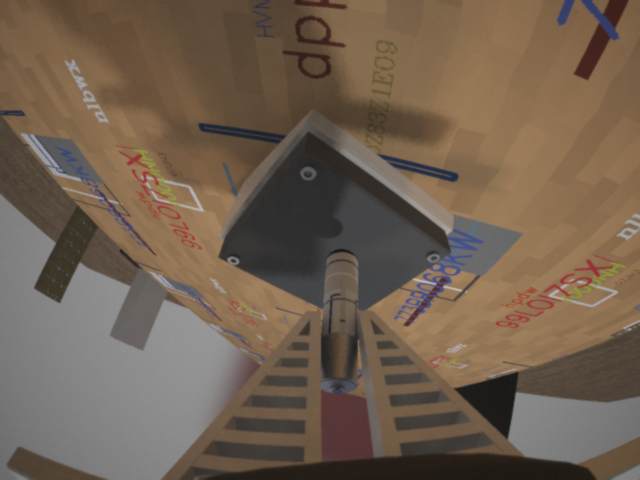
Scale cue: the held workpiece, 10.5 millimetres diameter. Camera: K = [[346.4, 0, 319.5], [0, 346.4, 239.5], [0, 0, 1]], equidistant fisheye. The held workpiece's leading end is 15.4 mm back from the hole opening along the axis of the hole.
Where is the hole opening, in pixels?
(341, 261)
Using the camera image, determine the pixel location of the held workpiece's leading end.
(342, 262)
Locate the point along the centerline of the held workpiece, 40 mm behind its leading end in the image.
(338, 373)
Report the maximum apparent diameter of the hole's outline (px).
28 px
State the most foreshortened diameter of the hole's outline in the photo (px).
19 px
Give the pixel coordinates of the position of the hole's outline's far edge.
(341, 270)
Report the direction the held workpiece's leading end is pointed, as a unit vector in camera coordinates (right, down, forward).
[0.07, -0.69, 0.72]
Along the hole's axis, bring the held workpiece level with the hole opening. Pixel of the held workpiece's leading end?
(342, 231)
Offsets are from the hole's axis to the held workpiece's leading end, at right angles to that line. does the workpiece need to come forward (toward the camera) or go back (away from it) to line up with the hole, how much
back, 16.2 mm
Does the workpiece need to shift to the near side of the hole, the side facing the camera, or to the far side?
far
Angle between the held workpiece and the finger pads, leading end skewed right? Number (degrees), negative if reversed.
+4
